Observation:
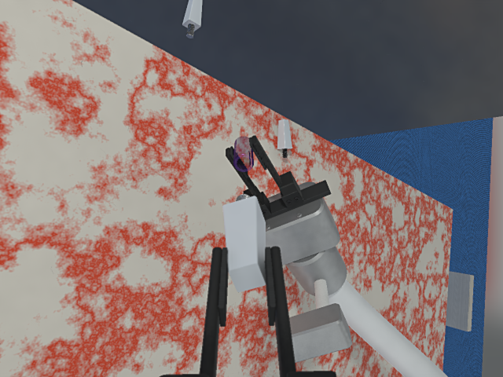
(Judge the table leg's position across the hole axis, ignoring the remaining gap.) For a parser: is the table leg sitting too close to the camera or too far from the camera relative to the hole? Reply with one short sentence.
It is too close to the camera.
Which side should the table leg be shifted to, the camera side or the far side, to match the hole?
The far side, 11.2 mm.
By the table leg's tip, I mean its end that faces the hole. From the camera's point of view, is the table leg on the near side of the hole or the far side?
The near side.
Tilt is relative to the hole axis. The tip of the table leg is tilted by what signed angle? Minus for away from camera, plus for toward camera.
-6°
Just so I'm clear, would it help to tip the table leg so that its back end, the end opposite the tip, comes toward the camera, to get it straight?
No
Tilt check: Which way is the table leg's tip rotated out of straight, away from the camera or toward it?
The tip is rotated 6° away from the camera.
